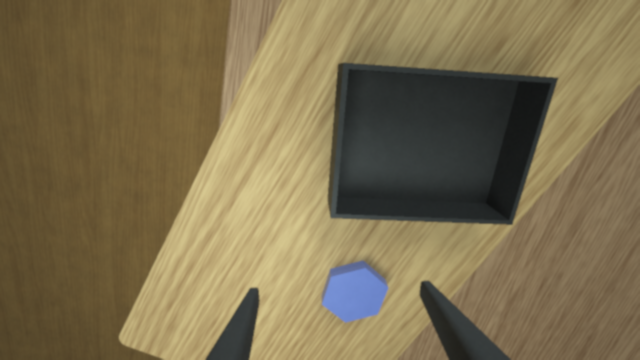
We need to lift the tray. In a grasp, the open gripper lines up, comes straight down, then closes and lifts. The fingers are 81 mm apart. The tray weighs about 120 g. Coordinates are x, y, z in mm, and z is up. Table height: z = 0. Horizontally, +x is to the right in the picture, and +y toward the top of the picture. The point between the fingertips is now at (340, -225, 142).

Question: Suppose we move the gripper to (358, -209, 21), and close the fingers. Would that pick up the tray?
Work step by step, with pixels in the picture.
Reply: Open fingertips: (300, 180) and (393, 178)
Their height above the table: 21 mm
Way in: clear.
The fingers overlap it by 18 mm from their tips.
Width at the pads: 3 mm
Once gripped, the pads press on it head-on.
Weight: about 120 g
Center of mass: (424, 144), 84 mm horizontally from the middle of where it's gripped
The pads can hold that.
Answer: Yes

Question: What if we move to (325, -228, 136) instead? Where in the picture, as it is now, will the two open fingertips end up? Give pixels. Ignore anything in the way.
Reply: (231, 292) and (387, 286)

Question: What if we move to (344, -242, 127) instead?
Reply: (272, 300) and (414, 294)
